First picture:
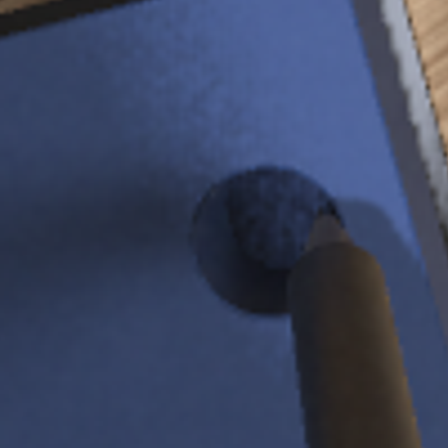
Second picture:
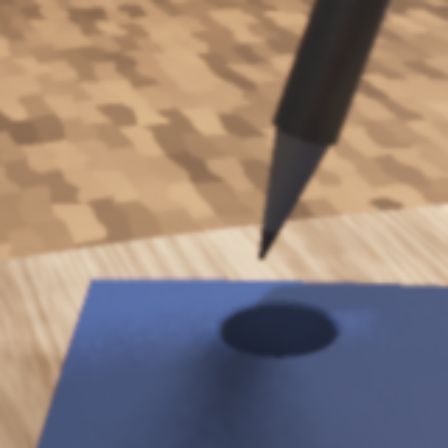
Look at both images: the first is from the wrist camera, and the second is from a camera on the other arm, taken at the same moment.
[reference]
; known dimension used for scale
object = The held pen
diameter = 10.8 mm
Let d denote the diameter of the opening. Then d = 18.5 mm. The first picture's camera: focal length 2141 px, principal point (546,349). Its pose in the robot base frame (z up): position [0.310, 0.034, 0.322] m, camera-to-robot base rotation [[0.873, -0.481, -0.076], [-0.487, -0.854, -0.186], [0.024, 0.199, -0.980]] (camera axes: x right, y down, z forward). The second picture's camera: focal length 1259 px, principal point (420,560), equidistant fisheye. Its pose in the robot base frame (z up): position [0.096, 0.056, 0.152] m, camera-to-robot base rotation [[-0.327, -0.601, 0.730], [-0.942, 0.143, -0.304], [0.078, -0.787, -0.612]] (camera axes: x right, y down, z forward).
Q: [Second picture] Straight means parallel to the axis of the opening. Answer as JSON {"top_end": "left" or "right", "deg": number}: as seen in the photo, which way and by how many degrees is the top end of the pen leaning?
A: {"top_end": "right", "deg": 16.4}
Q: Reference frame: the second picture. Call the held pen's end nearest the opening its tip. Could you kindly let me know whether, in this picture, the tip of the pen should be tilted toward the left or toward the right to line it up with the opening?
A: The tip should be tilted toward the right.
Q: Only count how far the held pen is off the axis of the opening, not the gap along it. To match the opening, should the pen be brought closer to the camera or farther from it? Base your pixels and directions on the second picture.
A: Closer
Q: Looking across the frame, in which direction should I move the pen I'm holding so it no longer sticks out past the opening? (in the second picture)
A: To the right.
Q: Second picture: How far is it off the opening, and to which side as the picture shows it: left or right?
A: 3.0 mm to the left
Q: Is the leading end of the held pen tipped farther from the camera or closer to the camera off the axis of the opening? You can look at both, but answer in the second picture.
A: Closer
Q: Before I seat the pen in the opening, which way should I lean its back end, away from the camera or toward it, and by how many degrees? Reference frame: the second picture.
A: Toward the camera, by 3.7 degrees.
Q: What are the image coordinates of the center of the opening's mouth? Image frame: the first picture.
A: (268,243)
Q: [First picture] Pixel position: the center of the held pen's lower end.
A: (323,210)
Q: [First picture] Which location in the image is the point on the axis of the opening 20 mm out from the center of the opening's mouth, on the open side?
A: (250,269)
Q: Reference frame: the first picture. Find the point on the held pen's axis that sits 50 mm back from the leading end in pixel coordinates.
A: (356,404)
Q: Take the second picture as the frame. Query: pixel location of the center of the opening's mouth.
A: (278,327)
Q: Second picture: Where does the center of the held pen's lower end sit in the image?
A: (260,259)
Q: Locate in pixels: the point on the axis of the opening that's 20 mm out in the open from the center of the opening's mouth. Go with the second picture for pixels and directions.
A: (281,209)
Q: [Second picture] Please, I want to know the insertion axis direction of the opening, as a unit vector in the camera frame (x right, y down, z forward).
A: [-0.08, 0.79, 0.61]
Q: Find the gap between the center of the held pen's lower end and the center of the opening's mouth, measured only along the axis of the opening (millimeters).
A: 7.8 mm
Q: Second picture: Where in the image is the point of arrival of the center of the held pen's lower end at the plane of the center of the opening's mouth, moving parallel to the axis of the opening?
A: (259,303)
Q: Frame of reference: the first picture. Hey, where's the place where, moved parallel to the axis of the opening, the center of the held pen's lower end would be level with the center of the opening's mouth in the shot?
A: (328,201)
